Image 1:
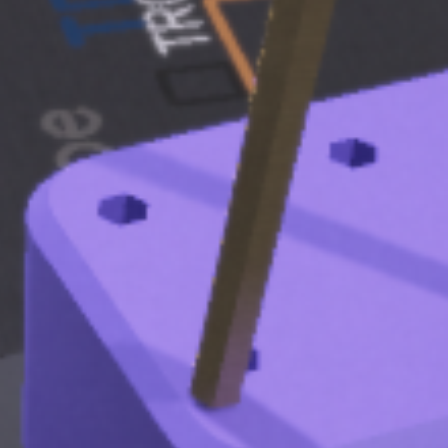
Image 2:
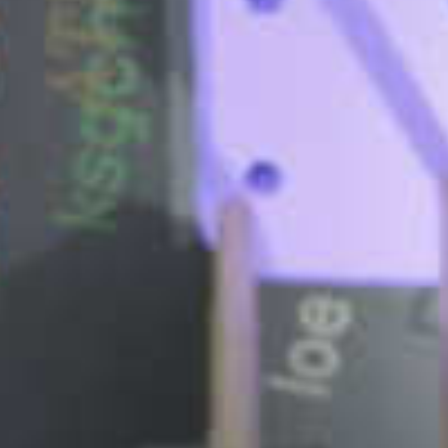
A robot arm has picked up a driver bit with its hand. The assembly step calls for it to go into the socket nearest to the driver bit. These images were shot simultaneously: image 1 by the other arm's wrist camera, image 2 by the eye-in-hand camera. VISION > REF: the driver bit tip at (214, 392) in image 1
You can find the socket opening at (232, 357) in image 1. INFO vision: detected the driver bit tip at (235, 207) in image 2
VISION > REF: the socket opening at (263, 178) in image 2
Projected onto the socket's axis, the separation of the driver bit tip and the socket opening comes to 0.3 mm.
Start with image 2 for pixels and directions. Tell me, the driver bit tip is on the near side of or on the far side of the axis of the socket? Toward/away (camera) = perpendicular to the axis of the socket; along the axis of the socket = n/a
far side
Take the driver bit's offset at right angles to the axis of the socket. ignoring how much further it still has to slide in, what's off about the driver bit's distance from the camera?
it's too far
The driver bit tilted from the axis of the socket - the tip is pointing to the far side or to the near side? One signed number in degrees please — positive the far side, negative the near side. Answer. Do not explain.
-1
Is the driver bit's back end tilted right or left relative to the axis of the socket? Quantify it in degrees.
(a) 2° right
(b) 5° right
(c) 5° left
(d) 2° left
b
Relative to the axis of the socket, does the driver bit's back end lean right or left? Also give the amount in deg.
5° right
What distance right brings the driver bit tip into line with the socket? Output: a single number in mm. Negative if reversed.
2.9
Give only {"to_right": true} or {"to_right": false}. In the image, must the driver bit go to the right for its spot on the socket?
{"to_right": true}
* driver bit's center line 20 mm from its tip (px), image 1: (259, 195)
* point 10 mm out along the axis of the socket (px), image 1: (242, 263)
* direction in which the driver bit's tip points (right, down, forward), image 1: [-0.06, 0.69, 0.73]
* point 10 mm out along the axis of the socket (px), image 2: (257, 219)
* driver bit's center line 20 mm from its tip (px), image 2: (235, 298)
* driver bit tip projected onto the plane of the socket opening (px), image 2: (235, 206)
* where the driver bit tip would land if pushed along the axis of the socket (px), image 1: (214, 395)
